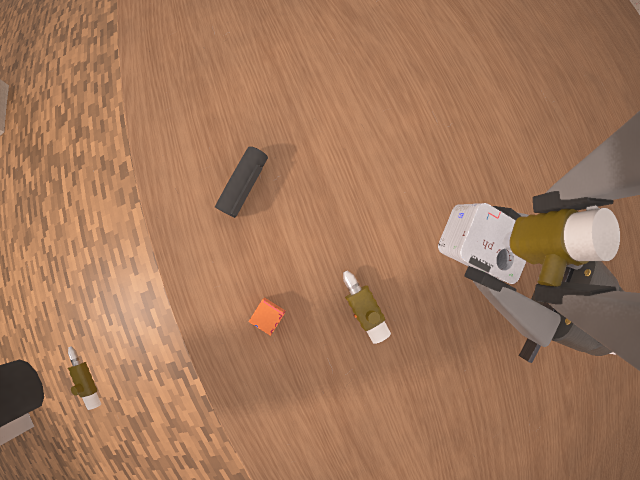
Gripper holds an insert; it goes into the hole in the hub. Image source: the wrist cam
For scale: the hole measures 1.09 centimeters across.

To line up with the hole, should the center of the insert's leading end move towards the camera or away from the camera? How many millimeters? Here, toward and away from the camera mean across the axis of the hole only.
3.0 mm away
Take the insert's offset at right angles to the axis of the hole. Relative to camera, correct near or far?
Far
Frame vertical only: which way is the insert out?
Toward the top
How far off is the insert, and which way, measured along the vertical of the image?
8.2 mm toward the top
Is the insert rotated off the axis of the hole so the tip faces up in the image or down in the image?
Down
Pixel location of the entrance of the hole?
(505, 259)
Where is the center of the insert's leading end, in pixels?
(505, 242)
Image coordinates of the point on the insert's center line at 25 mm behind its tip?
(538, 239)
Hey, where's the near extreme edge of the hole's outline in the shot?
(496, 257)
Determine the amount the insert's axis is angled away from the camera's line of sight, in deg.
35
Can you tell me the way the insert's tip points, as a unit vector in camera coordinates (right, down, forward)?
[-0.02, 0.04, 1.00]
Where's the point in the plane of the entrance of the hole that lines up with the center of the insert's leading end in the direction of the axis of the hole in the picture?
(503, 241)
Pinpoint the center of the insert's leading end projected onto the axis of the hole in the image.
(507, 260)
